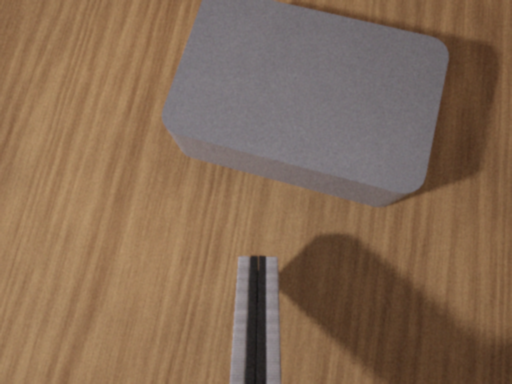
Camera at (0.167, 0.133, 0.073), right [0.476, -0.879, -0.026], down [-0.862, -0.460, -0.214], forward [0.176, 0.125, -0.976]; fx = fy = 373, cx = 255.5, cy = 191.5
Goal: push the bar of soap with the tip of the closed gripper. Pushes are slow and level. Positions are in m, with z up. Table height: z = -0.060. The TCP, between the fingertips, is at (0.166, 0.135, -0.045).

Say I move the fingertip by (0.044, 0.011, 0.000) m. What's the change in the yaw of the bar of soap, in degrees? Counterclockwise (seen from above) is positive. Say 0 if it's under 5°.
0
